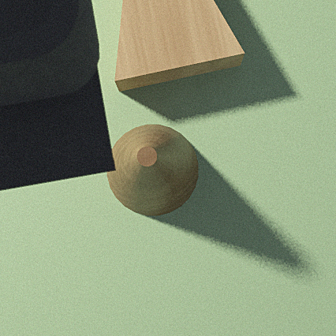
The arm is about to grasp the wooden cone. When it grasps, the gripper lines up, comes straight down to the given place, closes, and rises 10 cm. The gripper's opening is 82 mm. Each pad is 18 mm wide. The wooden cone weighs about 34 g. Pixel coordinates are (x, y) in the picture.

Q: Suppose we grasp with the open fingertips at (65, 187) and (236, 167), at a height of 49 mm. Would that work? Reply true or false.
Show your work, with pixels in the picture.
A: Way in: clear.
The fingers overlap it by 24 mm from their tips.
Width at the pads: 21 mm
Once gripped, the pads press on it about 15° from head-on.
Weight: about 34 g
Center of mass: (151, 166), 4 mm horizontally from the middle of where it's gripped
The pads can hold that.
Answer: true
